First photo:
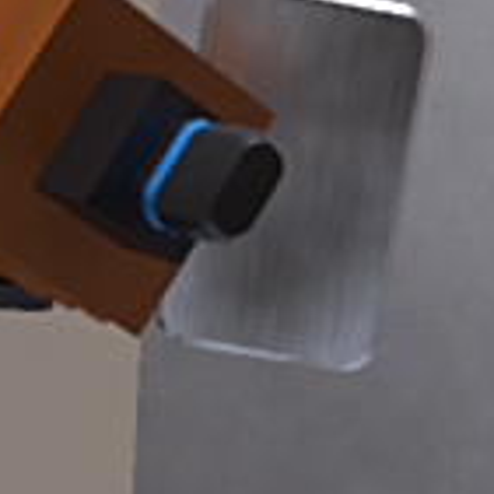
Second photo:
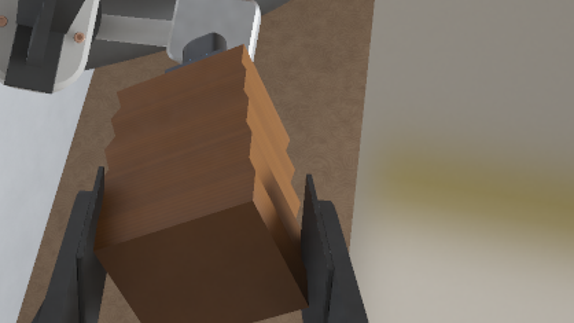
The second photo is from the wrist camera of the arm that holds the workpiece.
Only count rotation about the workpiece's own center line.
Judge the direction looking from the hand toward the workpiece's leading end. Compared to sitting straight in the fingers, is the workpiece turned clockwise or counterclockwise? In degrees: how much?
25 degrees counterclockwise
